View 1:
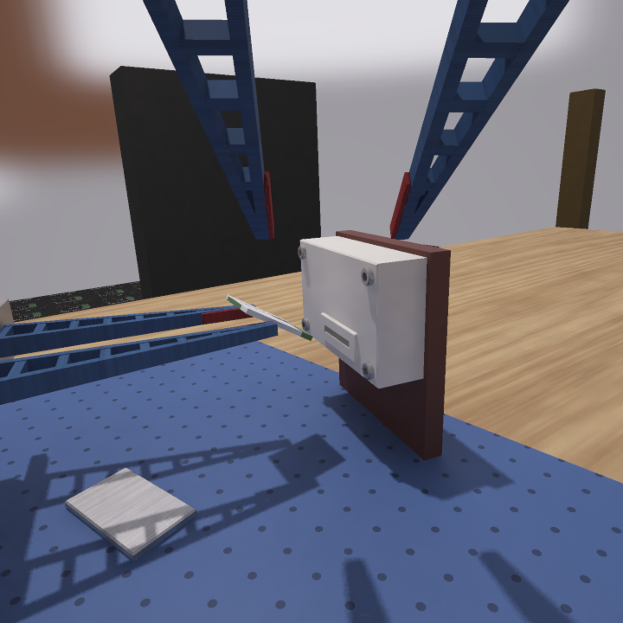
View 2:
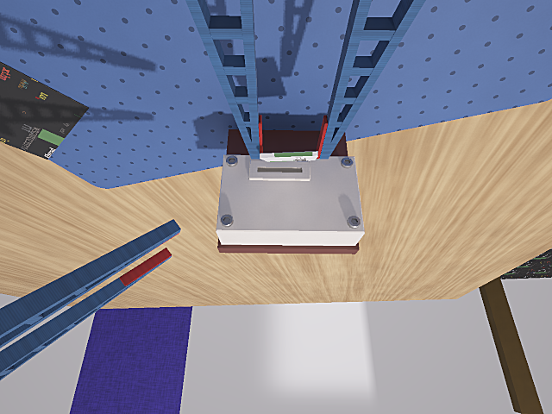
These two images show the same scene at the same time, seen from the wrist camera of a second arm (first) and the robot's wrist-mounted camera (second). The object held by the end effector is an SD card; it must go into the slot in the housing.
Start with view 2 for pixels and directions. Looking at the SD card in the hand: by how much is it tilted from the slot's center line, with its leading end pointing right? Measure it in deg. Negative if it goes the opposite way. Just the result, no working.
3
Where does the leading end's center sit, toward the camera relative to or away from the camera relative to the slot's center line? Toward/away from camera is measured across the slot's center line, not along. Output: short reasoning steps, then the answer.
View 2: leading end at [291, 159], slot at [279, 169]
View 1: leading end at [299, 330], slot at [336, 336]
Let g be the gap along the axis, d the offset away from view 2's camera, and s the offset to the right in view 2
s ≈ 5.8 mm
In view 2 it looks 5.7 mm out along the axis: 0.55 g + 0.84 d - 0.03 s = 5.7
In view 1 it looks 15.3 mm out along the axis: 0.92 g + 0.17 d + 0.35 s = 15.3
Solving: g = 14.9 mm, d = -2.8 mm
Final answer: toward
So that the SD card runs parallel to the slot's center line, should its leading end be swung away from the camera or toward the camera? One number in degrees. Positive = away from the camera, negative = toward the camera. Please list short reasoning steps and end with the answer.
Leading end at [291, 159]
30 mm back along its center line: [288, 155]
If it were straight, that would be at [295, 118]
The difference has a component of 30.0 px toward the camera
At about 1.88 px/mm, that's 30.0 / 1.88 = 16.0 mm
Its tail end leans asin(16.0 / 30) = 32° that way, so its leading end points away from the camera
Final answer: -32
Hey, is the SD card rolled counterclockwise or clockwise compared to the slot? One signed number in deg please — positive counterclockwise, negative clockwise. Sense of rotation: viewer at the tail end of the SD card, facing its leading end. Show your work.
Across its leading end, its midline runs from [268, 160] to [314, 158]
Matched to the slot, that would run from [268, 159] to [314, 158]
So it's rolled about 1° counterclockwise
Final answer: 1
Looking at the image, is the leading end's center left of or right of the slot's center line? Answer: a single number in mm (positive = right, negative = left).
5.8
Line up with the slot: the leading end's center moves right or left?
left
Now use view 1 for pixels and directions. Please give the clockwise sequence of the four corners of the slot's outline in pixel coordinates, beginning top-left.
[324, 324], [349, 341], [349, 349], [324, 331]
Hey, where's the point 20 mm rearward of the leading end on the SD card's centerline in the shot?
[260, 314]
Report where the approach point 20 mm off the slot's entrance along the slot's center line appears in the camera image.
[292, 343]
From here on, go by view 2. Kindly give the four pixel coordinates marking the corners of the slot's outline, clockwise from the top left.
[257, 166], [302, 167], [302, 172], [257, 171]
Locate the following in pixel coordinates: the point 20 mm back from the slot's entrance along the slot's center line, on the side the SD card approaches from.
[280, 147]
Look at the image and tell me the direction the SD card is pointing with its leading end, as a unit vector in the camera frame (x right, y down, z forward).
[0.09, -0.10, 0.99]
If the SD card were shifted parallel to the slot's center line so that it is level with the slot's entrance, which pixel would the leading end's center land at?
[289, 174]
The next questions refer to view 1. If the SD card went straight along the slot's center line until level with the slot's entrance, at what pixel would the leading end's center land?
[330, 325]
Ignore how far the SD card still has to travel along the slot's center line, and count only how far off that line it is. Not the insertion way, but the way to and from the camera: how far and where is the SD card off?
4.1 mm too far from the camera
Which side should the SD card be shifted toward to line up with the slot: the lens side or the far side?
the lens side
